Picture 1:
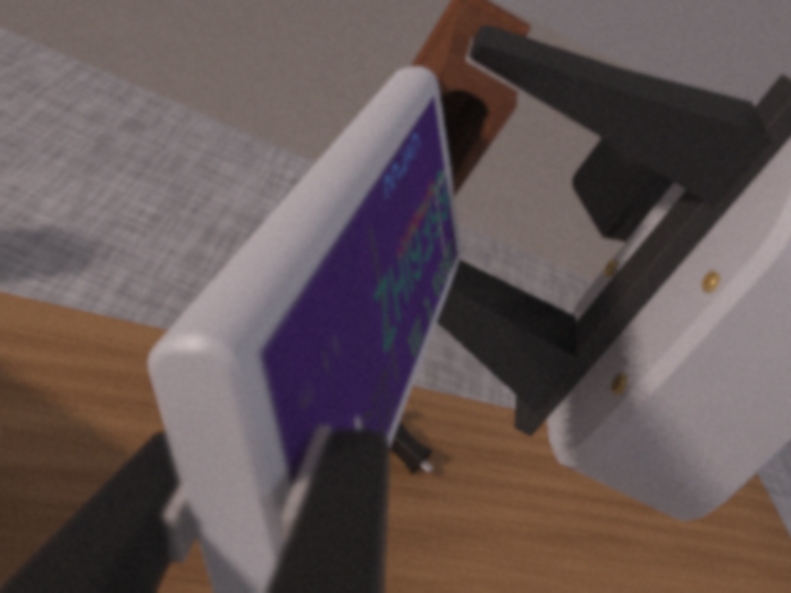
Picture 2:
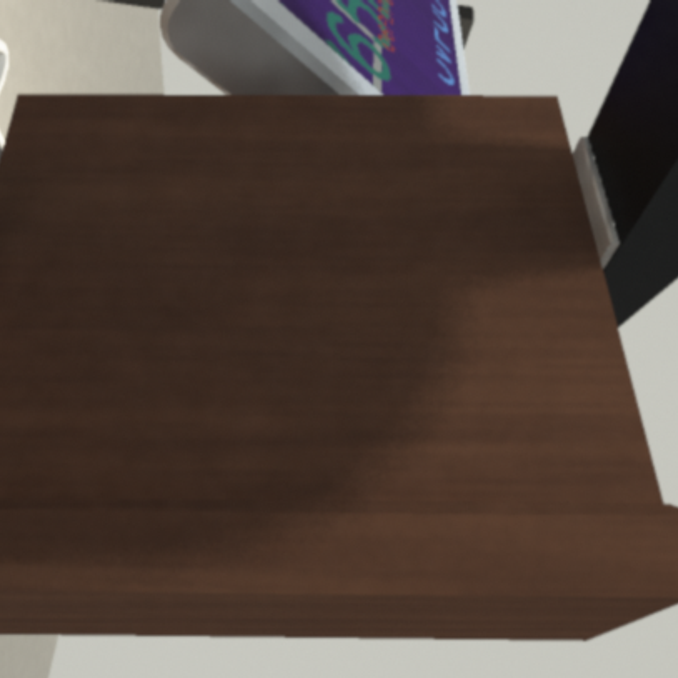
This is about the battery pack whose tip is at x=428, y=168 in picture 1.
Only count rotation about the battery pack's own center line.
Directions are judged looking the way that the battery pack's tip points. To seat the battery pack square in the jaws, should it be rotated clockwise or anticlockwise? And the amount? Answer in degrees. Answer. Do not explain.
6° clockwise
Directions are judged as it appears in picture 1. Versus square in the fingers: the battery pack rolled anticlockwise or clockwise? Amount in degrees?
6° anticlockwise
